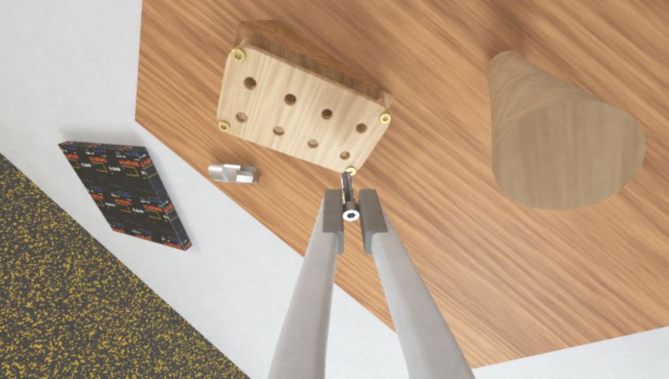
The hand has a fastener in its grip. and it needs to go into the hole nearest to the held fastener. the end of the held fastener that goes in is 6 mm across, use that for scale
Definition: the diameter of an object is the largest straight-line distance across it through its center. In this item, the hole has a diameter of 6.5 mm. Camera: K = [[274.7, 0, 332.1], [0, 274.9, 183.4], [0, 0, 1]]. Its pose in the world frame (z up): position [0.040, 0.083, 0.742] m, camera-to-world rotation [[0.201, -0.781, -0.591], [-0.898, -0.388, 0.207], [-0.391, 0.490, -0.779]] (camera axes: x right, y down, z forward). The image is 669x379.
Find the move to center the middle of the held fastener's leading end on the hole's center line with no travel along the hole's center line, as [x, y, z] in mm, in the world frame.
[1.2, 0.2, 0.2]

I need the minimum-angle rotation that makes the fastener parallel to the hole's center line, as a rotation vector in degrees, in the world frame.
[-3, 0, 0]

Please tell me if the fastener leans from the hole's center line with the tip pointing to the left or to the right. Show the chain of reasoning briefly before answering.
Tip at (346, 174)
30 mm back along its center line: (350, 212)
If it were straight, that would be at (348, 212)
The difference has a component of 2.6 px to the right
At about 1.9 px/mm, that's 2.6 / 1.9 = 1.4 mm
Its tail end leans asin(1.4 / 30) = 3° that way, so its tip points to the left
So: Left
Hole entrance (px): (345, 155)
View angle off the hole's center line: 37°
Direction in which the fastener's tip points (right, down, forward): [-0.05, -0.68, 0.73]
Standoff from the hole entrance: 17.2 mm
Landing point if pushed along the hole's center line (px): (345, 157)
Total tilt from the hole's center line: 3°
